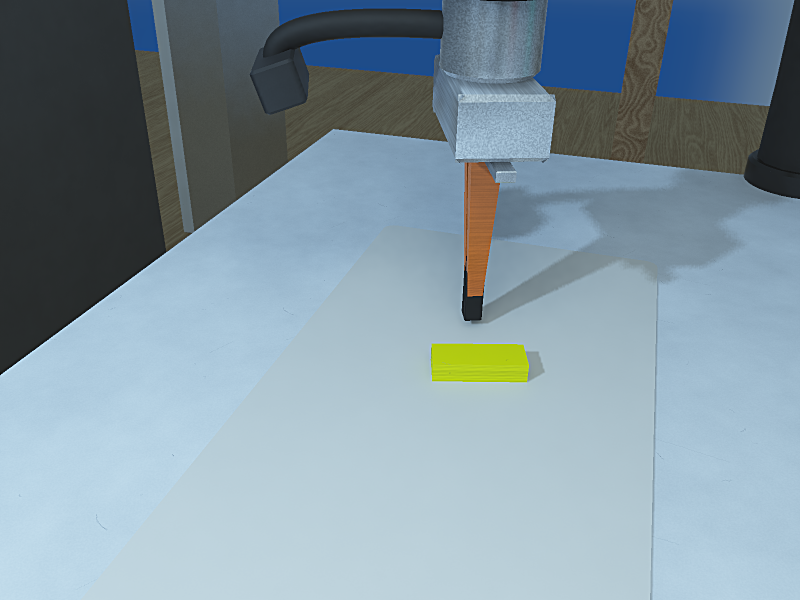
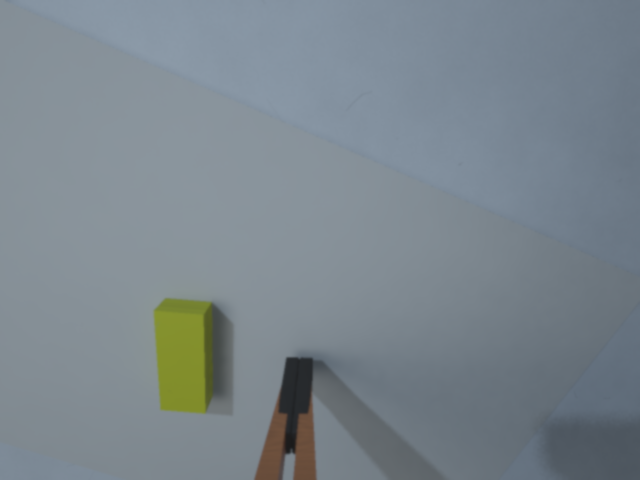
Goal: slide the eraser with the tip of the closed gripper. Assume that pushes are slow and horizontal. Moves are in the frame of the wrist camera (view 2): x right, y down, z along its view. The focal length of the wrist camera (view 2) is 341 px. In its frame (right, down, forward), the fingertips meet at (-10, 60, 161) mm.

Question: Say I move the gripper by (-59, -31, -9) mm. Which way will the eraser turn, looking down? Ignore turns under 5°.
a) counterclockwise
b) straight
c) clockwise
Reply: a
